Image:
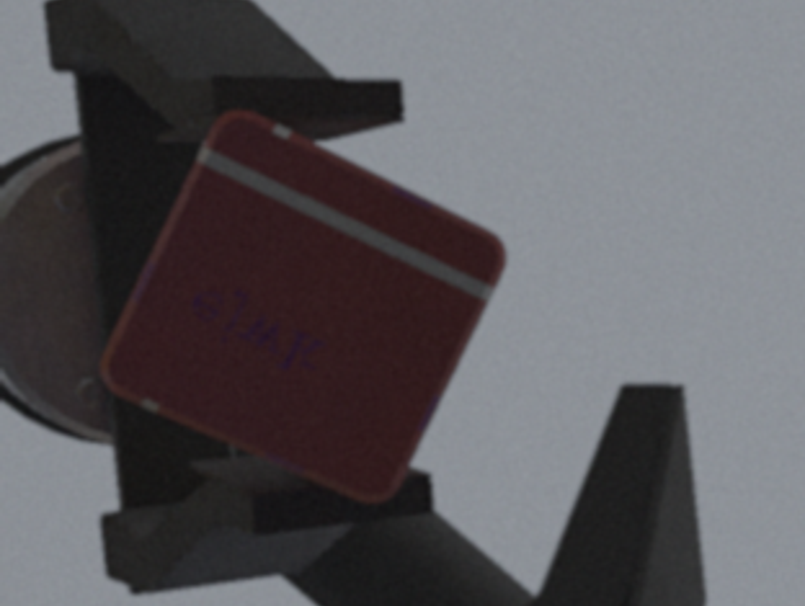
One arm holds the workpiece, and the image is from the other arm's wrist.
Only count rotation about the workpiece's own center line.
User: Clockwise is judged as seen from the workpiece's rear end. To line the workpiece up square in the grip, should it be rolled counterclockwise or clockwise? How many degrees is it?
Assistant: 29° clockwise
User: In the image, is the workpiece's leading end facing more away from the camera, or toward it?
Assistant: Toward
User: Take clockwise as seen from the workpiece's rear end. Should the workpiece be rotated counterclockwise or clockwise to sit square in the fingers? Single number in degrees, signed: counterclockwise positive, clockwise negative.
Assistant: -29
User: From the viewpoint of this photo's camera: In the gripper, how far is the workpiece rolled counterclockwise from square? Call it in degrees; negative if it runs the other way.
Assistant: -29
